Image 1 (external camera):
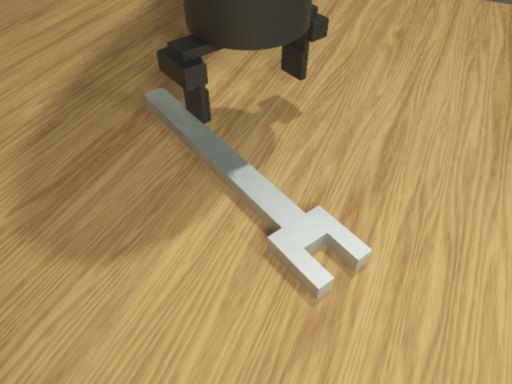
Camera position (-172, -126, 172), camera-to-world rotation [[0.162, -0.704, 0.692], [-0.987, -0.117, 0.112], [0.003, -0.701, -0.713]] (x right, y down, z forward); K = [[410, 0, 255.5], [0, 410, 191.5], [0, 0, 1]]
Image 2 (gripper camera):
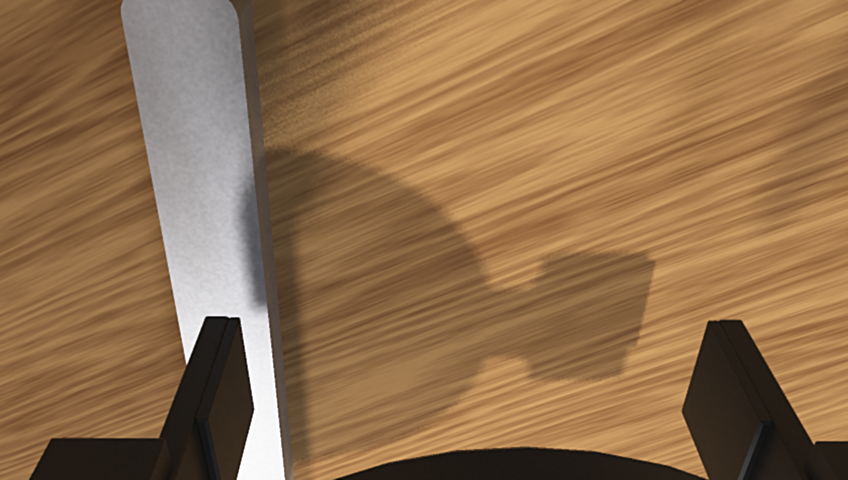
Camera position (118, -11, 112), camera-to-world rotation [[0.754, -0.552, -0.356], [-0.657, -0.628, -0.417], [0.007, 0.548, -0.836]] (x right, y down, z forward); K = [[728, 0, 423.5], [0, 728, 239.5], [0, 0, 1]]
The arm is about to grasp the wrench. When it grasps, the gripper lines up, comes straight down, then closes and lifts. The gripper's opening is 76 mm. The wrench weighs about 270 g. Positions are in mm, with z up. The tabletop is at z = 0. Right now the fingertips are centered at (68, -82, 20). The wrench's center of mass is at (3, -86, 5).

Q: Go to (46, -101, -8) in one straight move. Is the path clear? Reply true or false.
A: false
